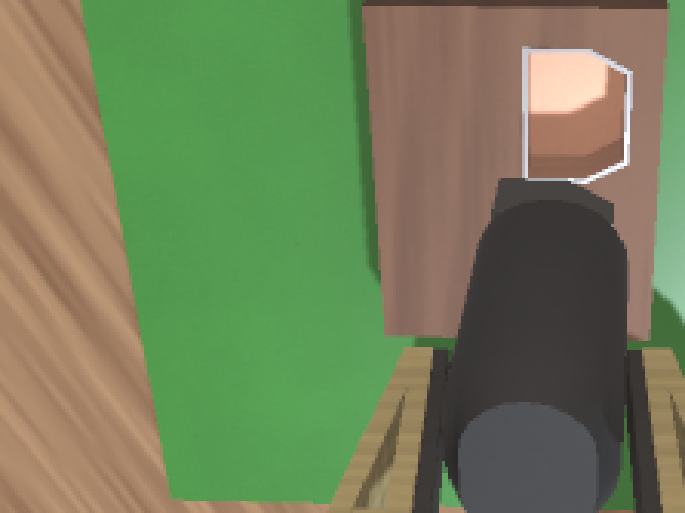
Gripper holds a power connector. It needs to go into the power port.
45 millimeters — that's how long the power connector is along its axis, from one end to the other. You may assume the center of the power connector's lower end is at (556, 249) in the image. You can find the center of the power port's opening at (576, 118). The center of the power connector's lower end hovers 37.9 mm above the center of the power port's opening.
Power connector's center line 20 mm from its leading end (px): (545, 336)
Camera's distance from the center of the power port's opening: 19.9 cm
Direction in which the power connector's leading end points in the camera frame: [0.08, -0.51, 0.86]
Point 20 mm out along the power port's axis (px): (575, 174)

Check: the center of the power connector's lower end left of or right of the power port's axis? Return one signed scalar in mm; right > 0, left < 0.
-2.4

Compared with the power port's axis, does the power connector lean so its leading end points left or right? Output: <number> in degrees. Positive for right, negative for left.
3

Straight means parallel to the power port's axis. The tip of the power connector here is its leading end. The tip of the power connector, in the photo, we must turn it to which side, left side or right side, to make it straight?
left

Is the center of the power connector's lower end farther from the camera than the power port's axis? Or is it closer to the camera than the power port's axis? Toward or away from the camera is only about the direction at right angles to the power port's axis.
Farther

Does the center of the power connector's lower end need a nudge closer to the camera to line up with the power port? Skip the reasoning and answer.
Yes
